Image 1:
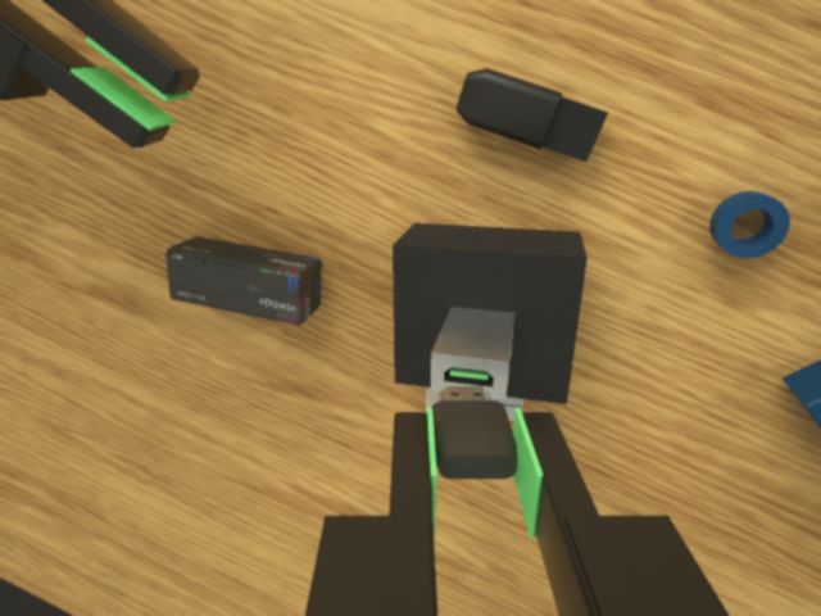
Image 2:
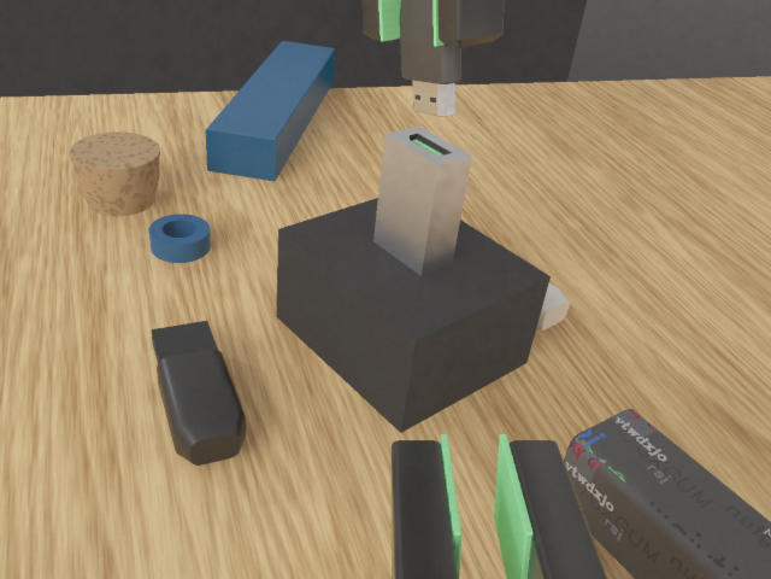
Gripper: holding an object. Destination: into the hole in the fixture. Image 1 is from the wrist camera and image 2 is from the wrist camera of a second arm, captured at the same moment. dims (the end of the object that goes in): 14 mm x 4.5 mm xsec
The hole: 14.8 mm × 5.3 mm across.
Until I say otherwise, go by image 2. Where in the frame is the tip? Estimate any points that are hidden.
[431, 112]

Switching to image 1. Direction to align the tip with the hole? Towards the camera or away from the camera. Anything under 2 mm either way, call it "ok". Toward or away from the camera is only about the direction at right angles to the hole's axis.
ok

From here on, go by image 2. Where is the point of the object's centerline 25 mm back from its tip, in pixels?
[429, 17]

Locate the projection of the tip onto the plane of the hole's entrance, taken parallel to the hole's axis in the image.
[427, 144]

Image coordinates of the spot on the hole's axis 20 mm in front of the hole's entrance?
[437, 76]

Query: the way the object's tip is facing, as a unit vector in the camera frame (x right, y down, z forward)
[0.05, 0.91, 0.42]

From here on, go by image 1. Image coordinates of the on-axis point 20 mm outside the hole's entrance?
[458, 414]

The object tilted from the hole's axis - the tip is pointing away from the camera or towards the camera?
away

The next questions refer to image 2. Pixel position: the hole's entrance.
[427, 144]

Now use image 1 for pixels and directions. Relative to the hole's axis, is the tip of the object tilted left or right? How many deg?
left, 13°

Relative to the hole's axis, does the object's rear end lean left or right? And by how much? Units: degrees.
right, 13°

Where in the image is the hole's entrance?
[468, 376]

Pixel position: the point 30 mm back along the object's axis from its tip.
[477, 464]

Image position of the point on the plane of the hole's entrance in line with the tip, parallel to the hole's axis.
[468, 375]

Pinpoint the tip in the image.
[464, 393]

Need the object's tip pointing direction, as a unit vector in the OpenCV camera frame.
[0.00, -0.38, 0.92]
